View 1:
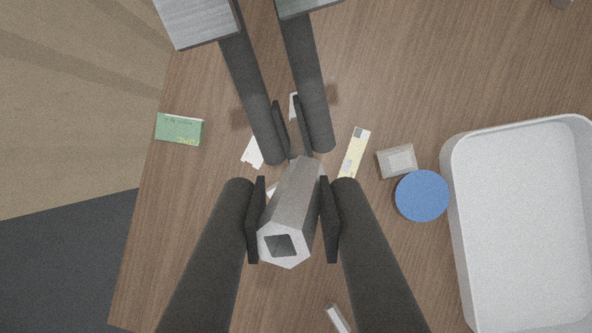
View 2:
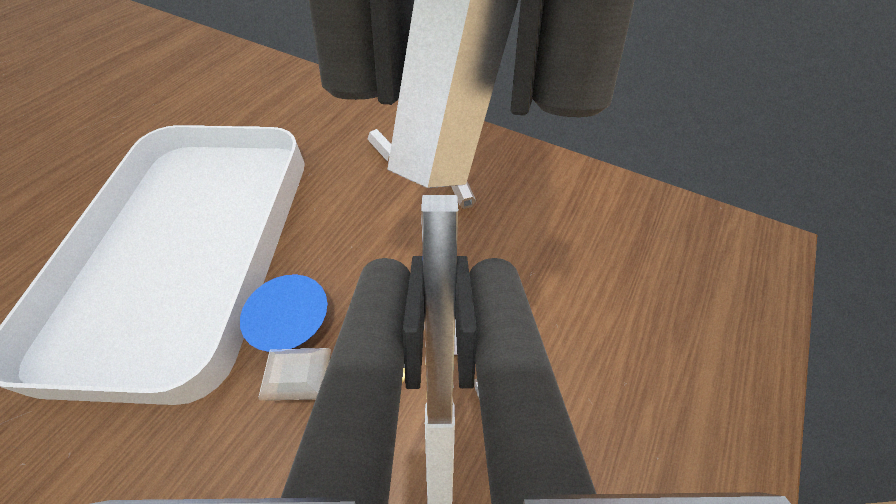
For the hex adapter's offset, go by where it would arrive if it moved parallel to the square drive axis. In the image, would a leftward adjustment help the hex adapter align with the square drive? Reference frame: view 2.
No
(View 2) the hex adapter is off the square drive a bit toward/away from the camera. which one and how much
away, 0.8 mm
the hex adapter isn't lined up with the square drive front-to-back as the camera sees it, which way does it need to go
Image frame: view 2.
forward, toward the camera
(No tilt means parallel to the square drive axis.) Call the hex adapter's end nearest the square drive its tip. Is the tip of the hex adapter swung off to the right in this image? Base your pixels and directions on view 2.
No.
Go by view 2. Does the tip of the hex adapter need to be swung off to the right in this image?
Yes.
